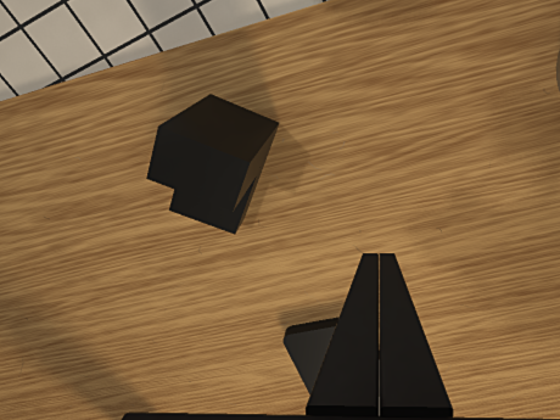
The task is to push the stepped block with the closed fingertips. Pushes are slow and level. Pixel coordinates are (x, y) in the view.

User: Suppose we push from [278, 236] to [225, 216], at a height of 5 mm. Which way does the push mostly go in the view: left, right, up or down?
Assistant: left

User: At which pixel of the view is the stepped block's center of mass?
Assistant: [219, 161]

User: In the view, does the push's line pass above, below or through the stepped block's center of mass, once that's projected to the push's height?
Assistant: Below it

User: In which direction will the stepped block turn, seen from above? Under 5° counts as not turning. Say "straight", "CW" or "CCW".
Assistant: CW
